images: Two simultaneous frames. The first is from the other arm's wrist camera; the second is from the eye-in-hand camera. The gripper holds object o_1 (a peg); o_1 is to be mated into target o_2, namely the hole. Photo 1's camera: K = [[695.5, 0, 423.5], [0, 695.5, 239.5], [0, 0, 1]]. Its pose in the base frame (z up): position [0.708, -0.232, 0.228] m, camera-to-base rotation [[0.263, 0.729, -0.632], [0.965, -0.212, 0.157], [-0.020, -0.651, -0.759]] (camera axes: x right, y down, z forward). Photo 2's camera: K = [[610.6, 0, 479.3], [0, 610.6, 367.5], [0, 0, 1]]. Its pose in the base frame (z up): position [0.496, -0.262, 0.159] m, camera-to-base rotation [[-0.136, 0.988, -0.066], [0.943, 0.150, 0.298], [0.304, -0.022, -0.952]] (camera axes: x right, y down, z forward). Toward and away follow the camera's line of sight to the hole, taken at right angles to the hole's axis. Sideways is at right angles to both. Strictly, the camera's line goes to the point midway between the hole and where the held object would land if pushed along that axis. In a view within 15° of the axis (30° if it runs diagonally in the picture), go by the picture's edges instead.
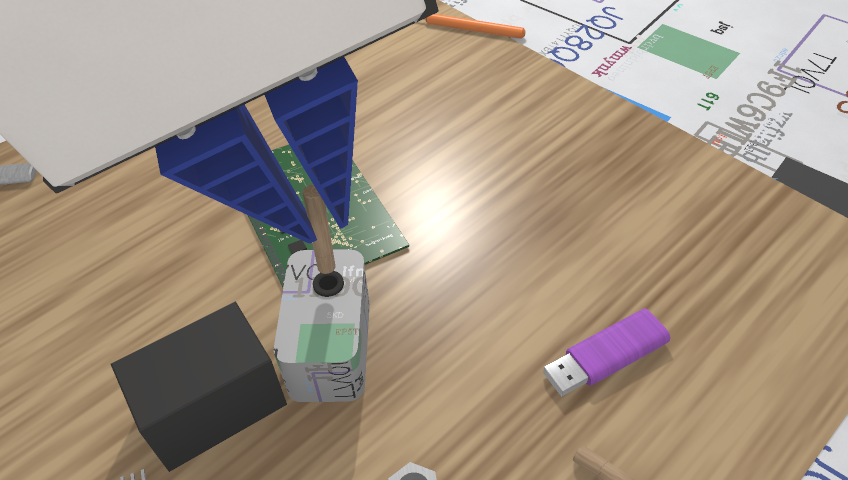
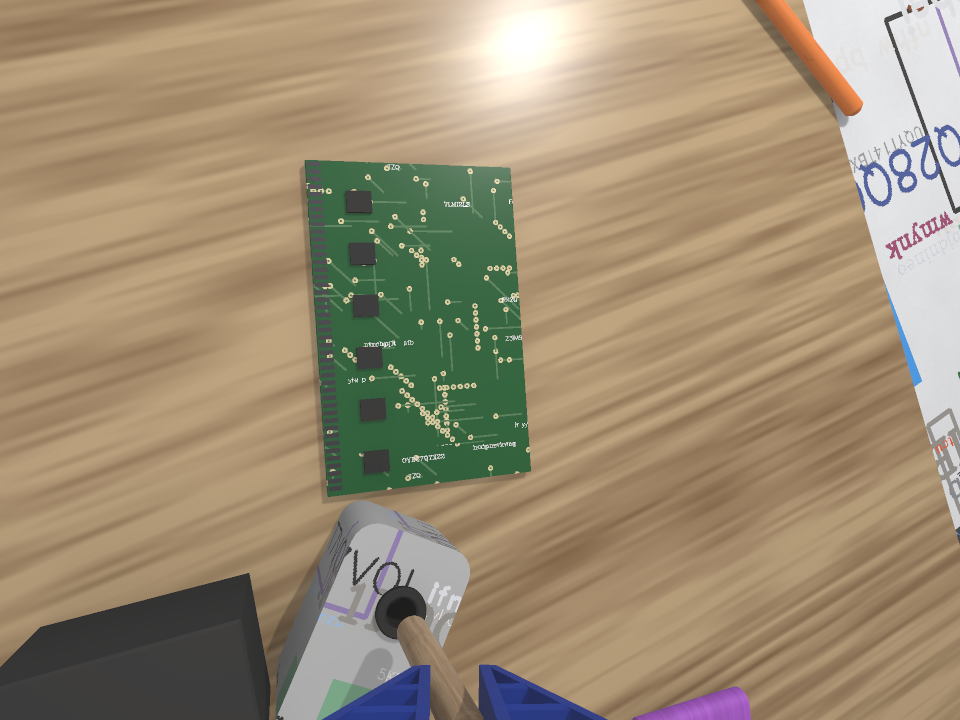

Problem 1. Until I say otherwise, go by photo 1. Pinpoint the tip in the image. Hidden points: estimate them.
(326, 267)
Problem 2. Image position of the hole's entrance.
(327, 281)
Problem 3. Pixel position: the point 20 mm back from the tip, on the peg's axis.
(320, 231)
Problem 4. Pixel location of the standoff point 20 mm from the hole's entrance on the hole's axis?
(320, 247)
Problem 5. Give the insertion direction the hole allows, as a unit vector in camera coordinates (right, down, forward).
[0.02, 0.65, 0.76]
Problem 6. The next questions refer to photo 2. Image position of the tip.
(411, 630)
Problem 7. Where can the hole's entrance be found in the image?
(401, 614)
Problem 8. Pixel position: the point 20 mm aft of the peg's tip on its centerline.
(434, 674)
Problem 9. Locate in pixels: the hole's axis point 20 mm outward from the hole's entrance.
(420, 651)
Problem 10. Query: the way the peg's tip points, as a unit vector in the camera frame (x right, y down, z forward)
[-0.32, 0.01, 0.95]
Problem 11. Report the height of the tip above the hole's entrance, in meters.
0.0089
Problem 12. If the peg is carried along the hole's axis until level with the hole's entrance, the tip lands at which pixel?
(404, 615)
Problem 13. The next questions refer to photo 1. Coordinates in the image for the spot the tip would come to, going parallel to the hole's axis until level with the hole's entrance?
(329, 282)
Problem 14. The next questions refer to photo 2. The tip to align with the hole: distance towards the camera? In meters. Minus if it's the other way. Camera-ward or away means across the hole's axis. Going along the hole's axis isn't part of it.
0.0005
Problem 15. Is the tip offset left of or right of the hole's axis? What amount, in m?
0.0003 m right
